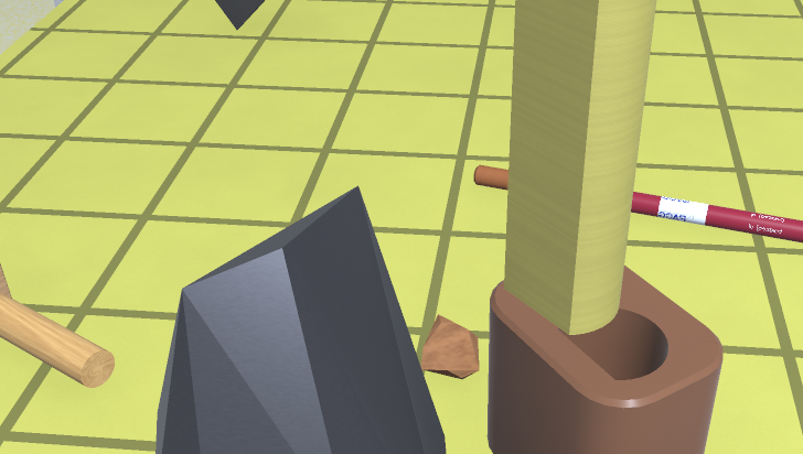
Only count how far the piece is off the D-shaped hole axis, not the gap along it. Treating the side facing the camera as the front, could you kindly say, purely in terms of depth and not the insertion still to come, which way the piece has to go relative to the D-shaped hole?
Toward the back
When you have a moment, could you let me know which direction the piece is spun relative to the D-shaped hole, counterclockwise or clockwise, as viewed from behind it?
Counterclockwise
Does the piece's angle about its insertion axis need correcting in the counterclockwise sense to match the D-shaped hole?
No.
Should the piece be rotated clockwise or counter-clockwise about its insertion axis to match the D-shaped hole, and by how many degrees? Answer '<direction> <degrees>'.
clockwise 6
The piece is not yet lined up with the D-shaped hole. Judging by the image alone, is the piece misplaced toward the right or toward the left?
Toward the left
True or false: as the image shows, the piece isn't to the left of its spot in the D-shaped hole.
False
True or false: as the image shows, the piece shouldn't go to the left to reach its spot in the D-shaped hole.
True
